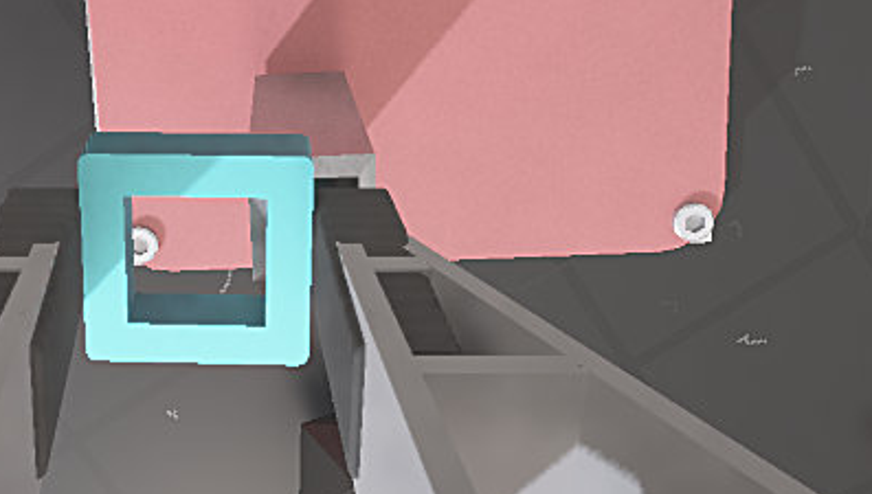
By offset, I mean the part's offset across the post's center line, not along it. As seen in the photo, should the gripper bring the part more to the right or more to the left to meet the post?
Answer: It should bring it more to the right.

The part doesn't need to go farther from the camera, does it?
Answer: No, it doesn't.

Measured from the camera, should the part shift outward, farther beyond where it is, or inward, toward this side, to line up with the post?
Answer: Inward

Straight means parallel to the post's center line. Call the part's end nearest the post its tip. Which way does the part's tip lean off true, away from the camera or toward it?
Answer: Toward

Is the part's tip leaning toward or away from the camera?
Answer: It's leaning toward the camera.

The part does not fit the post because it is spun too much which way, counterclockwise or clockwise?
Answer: clockwise

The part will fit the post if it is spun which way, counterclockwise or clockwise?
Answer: counterclockwise
